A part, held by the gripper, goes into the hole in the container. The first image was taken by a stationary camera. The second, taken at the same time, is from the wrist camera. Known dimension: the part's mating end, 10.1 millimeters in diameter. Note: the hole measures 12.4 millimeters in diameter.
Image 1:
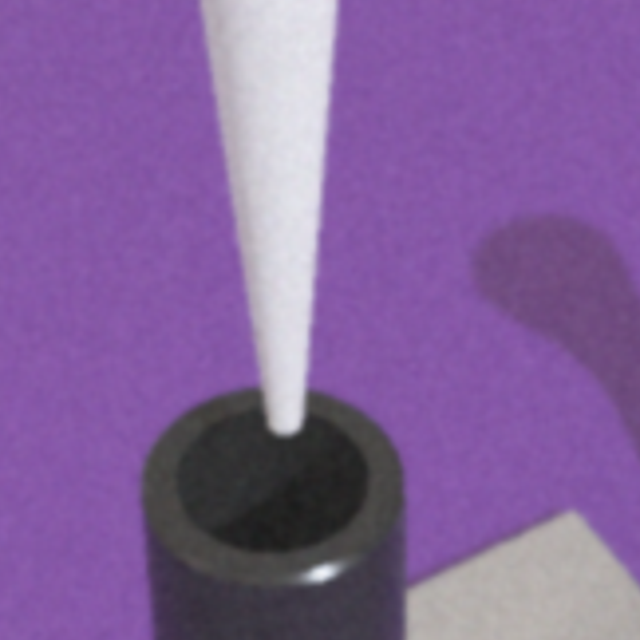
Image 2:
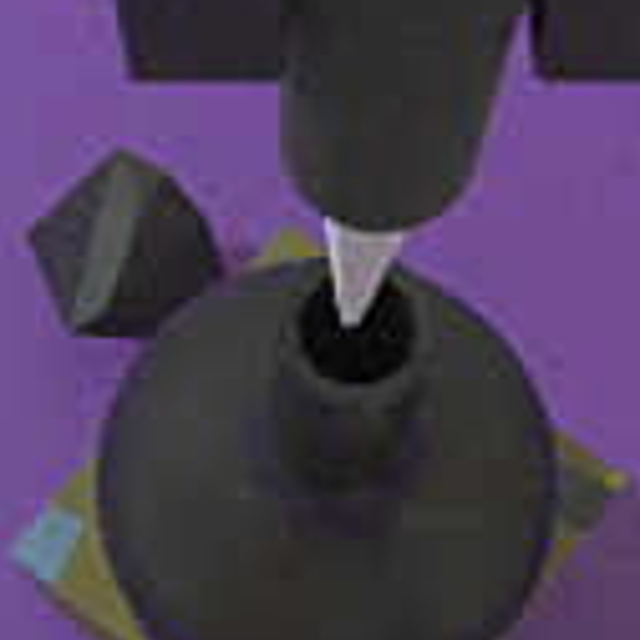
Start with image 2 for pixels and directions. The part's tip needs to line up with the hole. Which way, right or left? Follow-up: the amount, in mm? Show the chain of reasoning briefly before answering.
Tip at (350, 315), hole at (357, 327)
Gap along the axis ≈ 5.7 mm
Pushed straight in, it lands at (348, 329)
Its miss has a component of 9.2 px left
Scale that way ≈ 9.7 px/mm
Offset = 9.2 / 9.7 = 0.9 mm
Answer: Right, 0.9 mm
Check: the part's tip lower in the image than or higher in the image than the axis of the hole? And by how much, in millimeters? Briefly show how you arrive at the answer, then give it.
Tip at (350, 315), hole at (357, 327)
Gap along the axis ≈ 5.7 mm
Pushed straight in, it lands at (348, 329)
Its miss has a component of 2.0 px down in the image
Scale that way ≈ 9.33 px/mm
Offset = 2.0 / 9.33 = 0.2 mm
Answer: Lower, 0.2 mm
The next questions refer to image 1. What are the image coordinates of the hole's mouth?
(272, 479)
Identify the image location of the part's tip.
(284, 421)
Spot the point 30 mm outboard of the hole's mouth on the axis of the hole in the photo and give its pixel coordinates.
(256, 132)
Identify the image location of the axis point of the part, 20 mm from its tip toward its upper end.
(276, 189)
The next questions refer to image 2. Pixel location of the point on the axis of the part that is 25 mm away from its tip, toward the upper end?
(362, 243)
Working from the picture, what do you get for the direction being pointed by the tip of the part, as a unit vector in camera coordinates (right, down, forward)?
[-0.05, 0.30, 0.95]
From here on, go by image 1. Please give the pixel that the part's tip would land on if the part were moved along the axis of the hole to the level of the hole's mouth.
(287, 481)
